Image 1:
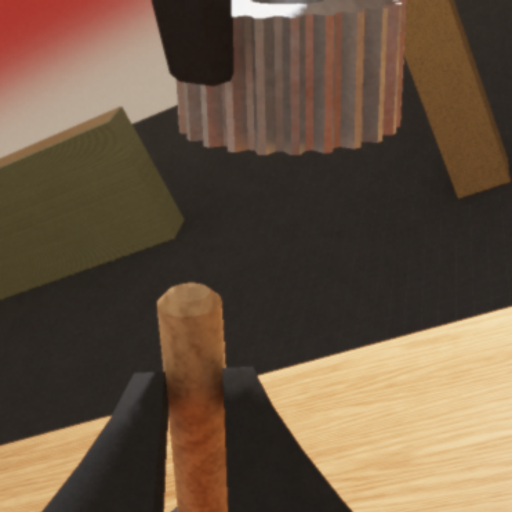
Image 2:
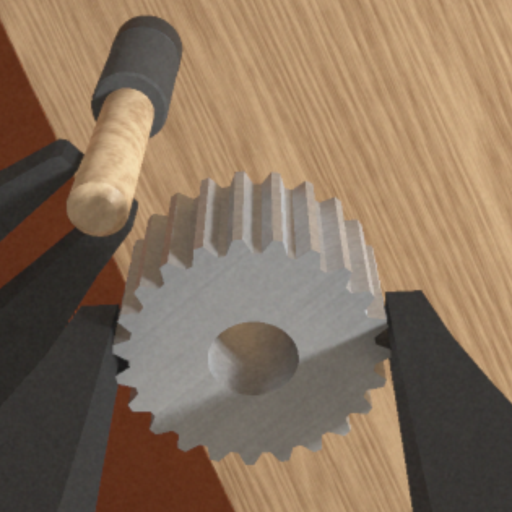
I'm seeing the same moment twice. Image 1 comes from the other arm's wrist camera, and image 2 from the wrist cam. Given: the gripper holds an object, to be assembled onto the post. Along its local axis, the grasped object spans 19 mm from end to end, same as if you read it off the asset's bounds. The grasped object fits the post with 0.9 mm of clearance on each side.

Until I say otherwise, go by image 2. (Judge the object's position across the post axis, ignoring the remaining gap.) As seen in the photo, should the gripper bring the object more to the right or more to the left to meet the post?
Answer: It should bring it more to the left.

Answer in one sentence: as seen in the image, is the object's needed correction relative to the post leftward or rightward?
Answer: Its needed correction is leftward.
